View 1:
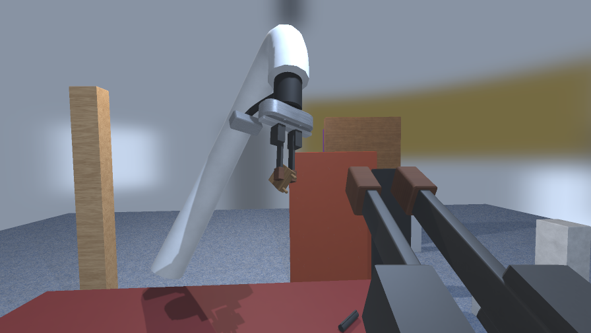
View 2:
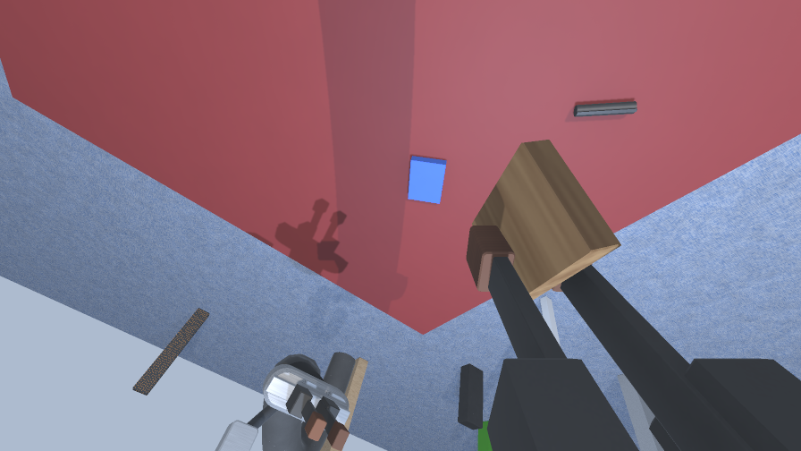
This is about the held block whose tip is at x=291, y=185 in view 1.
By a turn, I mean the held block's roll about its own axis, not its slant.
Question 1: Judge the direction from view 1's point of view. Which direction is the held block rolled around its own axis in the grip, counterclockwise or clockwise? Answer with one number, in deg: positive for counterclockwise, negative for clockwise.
-15
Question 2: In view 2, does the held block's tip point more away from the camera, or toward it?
away
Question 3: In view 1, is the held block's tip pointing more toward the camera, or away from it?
toward
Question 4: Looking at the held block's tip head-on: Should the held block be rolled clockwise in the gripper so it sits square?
no
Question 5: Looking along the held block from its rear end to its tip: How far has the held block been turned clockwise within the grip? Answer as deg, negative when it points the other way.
-15
